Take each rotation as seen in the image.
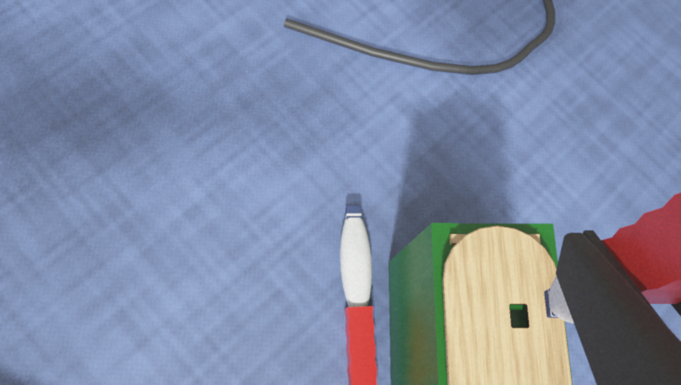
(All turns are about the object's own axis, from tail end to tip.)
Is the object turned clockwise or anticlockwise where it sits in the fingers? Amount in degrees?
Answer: 0 deg
